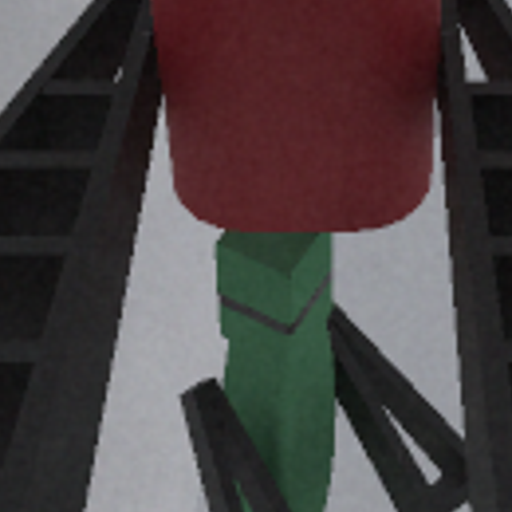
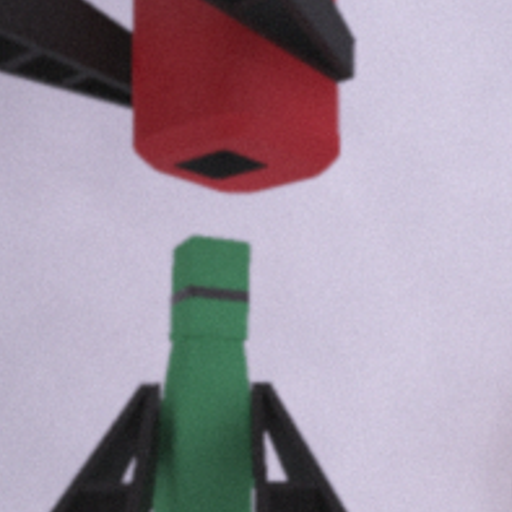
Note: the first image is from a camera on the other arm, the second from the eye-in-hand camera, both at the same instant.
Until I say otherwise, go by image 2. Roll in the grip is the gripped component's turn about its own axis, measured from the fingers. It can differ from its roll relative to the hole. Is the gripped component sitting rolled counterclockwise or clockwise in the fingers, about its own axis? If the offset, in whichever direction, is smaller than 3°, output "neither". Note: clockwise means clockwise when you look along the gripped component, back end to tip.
clockwise

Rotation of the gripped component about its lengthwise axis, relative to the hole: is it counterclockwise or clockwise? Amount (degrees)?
counterclockwise, 28°

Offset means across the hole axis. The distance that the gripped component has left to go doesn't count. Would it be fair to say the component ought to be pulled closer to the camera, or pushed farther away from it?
pulled

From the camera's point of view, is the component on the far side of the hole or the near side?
The far side

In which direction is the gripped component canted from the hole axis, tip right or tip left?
right

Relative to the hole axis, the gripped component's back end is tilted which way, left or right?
left

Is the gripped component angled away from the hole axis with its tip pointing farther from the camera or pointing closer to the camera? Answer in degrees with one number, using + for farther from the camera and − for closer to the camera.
+1
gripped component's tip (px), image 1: (274, 229)
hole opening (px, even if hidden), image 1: (295, 156)
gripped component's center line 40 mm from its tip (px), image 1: (280, 465)
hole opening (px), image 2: (221, 165)
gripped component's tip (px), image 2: (211, 245)
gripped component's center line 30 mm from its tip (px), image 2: (204, 454)
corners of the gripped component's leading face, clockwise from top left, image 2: (173, 248), (192, 234), (249, 241), (227, 254)
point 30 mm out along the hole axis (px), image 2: (223, 374)
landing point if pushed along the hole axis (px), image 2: (210, 170)
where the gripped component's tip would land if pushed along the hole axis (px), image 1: (270, 153)

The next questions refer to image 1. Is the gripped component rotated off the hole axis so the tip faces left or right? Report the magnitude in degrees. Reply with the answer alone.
right, 1°

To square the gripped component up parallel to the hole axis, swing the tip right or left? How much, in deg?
left, 1°

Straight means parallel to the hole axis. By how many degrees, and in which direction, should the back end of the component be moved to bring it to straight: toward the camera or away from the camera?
3°, away from the camera

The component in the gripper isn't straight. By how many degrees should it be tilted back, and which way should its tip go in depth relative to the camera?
3°, tip toward the camera
